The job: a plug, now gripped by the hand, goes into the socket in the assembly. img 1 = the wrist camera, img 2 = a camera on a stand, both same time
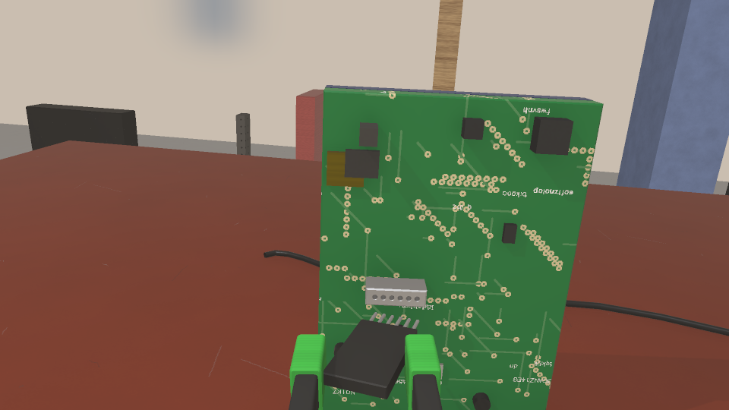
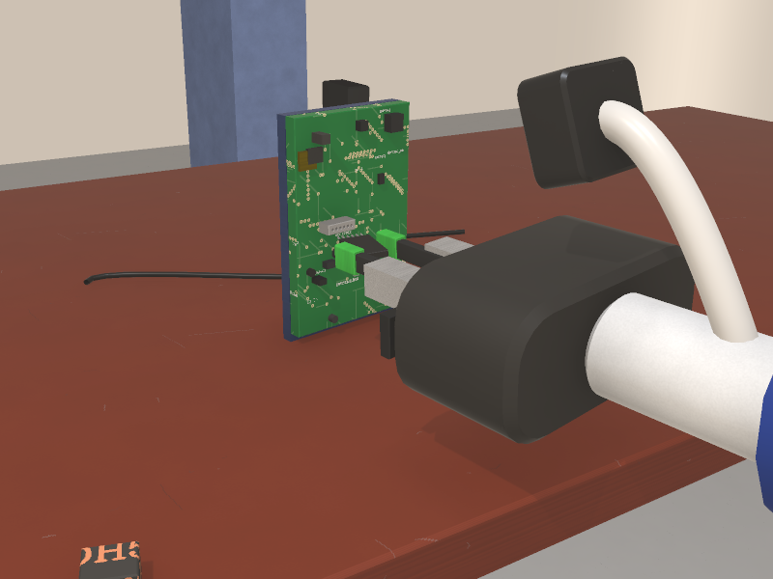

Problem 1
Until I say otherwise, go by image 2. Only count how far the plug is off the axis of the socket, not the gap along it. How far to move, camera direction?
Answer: 1 mm toward the camera.
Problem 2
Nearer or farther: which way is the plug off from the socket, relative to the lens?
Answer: Farther
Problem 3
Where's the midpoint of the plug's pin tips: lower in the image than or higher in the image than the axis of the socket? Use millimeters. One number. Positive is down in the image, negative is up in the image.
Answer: 3
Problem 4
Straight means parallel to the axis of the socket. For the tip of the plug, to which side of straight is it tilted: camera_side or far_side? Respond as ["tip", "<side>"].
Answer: ["tip", "far_side"]
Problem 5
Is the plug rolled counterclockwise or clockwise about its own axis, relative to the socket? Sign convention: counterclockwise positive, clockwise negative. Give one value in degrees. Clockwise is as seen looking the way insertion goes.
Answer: 3
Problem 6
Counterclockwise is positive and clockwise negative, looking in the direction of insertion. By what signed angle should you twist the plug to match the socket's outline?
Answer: -3°
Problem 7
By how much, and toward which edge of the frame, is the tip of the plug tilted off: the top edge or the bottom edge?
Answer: 9° toward the top edge
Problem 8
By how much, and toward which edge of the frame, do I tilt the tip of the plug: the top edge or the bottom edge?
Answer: 9° toward the bottom edge
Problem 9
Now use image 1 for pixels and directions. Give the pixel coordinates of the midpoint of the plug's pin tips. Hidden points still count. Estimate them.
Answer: (396, 317)
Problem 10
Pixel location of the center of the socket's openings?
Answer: (396, 298)
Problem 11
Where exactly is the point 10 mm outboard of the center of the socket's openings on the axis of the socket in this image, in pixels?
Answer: (397, 315)
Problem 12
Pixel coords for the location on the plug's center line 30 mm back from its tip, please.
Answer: (360, 375)
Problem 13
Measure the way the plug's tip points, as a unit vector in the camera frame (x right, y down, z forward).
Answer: [0.34, -0.29, 0.89]
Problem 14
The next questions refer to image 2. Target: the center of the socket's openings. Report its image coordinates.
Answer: (342, 227)
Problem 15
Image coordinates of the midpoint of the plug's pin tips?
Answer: (349, 235)
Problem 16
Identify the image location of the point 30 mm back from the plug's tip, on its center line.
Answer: (369, 253)
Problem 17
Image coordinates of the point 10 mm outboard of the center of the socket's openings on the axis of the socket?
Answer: (354, 231)
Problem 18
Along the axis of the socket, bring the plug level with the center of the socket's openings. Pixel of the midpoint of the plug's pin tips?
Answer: (342, 233)
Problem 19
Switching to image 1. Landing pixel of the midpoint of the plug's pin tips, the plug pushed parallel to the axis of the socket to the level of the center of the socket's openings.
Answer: (395, 307)
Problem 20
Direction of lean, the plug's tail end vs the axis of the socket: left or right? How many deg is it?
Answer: Left, 20 deg
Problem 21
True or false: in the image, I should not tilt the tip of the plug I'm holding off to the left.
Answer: False
